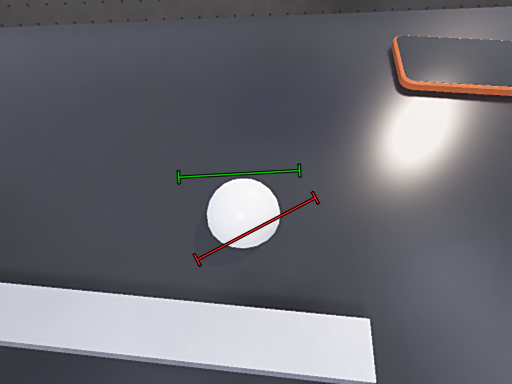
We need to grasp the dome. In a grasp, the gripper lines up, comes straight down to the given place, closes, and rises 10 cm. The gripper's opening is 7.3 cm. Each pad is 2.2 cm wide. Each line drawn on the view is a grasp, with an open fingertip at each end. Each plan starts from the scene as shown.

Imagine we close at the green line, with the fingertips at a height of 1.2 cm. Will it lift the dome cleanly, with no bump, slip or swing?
No

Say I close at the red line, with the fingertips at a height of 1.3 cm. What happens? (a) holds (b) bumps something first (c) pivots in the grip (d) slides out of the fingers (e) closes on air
d

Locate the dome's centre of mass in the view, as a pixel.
[242, 207]
